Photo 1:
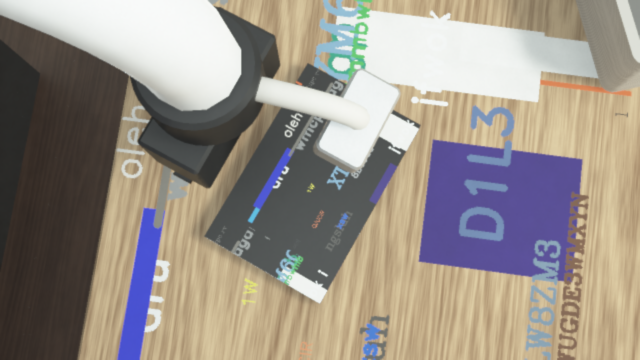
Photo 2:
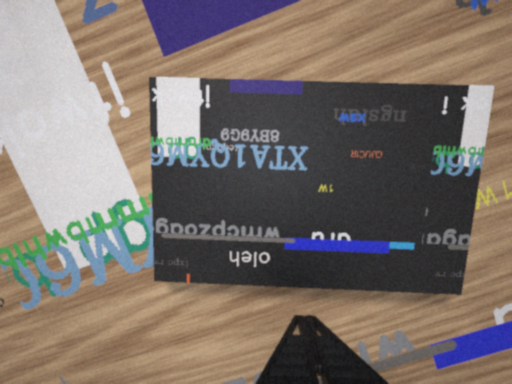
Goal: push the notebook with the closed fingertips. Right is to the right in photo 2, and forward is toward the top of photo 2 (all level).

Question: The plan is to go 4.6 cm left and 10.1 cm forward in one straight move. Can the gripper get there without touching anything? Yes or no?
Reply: No
